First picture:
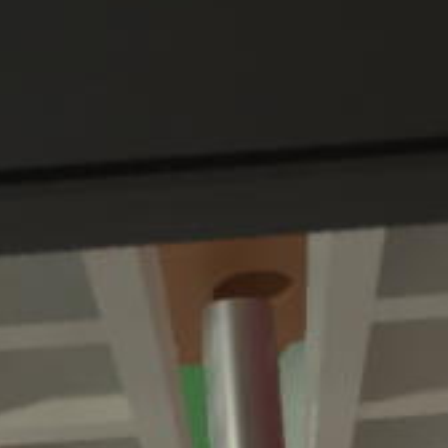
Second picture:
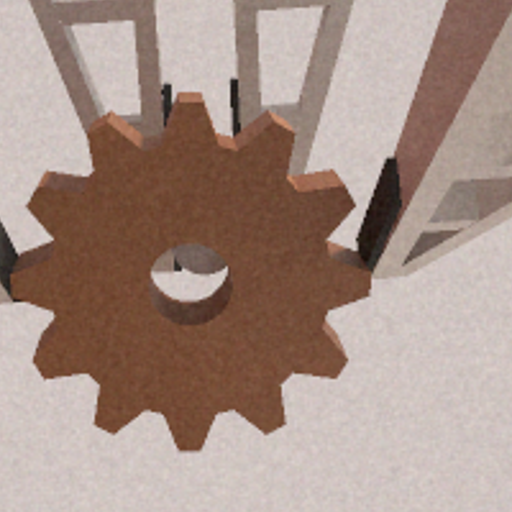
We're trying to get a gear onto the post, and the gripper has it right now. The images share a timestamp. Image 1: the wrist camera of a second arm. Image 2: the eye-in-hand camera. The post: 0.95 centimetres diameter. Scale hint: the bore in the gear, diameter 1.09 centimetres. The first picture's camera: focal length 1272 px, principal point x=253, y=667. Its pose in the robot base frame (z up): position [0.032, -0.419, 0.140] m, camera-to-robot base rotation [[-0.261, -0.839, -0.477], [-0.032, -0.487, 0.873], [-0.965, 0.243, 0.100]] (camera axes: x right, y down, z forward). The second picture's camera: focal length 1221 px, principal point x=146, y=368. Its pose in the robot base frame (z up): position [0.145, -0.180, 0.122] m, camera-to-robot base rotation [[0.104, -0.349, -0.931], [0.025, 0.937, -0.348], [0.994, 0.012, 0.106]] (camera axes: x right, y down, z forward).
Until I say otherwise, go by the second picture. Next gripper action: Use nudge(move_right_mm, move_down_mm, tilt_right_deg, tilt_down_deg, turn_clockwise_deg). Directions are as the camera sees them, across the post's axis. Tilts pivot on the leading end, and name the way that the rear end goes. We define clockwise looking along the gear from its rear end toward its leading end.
nudge(2.0, -2.7, -3, -7, 0)
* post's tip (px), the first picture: x=238, y=310
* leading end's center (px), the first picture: x=253, y=291
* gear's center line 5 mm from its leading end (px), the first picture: x=249, y=255
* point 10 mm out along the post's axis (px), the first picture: x=232, y=233
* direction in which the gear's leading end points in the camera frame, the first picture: [0.11, 0.98, -0.18]
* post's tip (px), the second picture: x=204, y=241
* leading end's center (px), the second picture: x=188, y=263
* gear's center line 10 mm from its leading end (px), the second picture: x=190, y=282
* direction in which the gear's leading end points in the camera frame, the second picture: [0.02, -0.33, 0.95]
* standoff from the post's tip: 3.3 mm
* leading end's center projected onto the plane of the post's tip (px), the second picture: x=189, y=260
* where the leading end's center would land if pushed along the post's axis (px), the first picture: x=255, y=316
